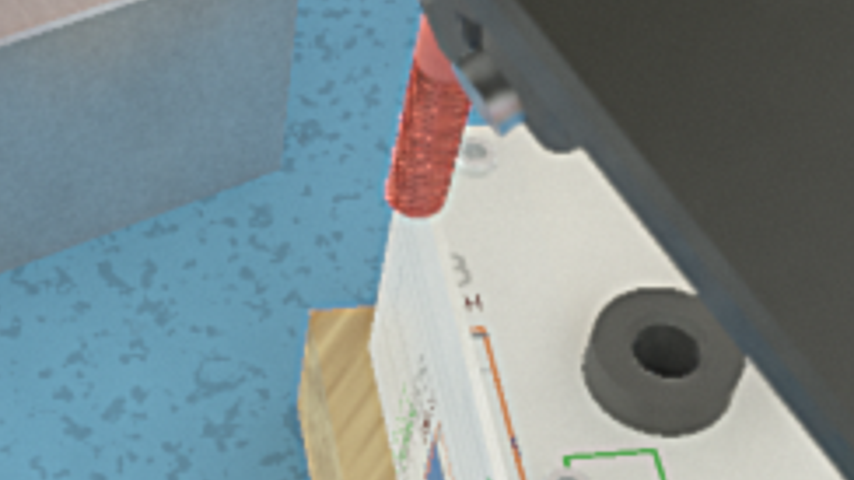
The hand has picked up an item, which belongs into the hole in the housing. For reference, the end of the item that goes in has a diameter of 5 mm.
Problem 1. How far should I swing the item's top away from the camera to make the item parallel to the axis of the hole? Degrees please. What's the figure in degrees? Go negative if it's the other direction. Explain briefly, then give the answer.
If it were straight, the item would be seen about 43° from end-on
It's seen about 38° from end-on
Its top leans 43 - 38 = 5° closer to the camera, so its tip points farther from the camera
So: 5
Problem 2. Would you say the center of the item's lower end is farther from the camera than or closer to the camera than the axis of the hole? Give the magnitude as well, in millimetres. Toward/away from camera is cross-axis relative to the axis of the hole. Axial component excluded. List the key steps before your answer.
Tip at [415, 195], hole at [668, 345]
Gap along the axis ≈ 23.4 mm
Pushed straight in, it lands at [382, 373]
Its miss has a component of 102.2 px closer to the camera
Scale that way ≈ 8.78 px/mm
Offset = 102.2 / 8.78 = 11.6 mm
So: 11.6 mm closer
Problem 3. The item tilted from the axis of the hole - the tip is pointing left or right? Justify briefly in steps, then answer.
Tip at [415, 195]
10 mm back along its center line: [435, 114]
If it were straight, that would be at [432, 105]
The difference has a component of 4.8 px right
At about 13.43 px/mm, that's 4.8 / 13.43 = 0.4 mm
Its top leans asin(0.4 / 10) = 2° that way, so its tip points left
So: left
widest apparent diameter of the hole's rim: 71 px
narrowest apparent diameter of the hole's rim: 52 px
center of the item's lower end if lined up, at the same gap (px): [735, 167]
